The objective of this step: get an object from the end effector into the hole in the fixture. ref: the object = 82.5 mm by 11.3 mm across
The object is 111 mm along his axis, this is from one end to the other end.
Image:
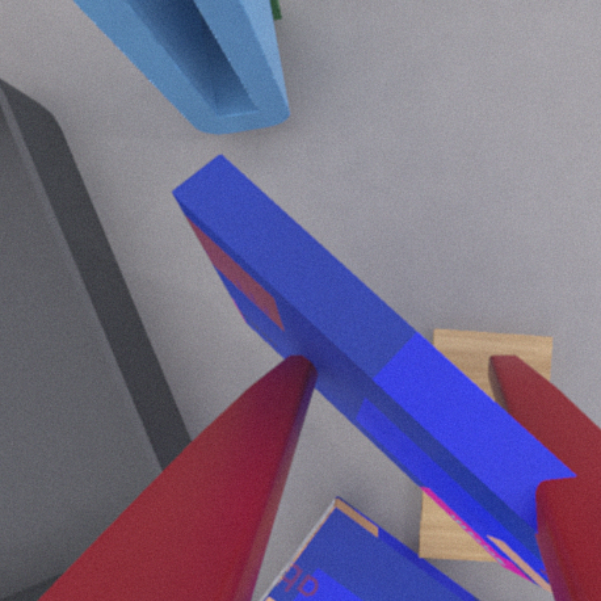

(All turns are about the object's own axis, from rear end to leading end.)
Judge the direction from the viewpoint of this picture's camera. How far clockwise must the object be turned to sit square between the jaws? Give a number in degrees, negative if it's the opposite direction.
-11
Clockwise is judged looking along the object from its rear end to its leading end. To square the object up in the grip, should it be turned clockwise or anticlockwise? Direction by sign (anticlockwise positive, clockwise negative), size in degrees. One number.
11
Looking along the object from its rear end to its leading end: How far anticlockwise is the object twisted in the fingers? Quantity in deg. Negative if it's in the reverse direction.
-11
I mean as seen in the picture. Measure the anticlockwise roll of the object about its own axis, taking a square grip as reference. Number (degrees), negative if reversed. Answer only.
-11
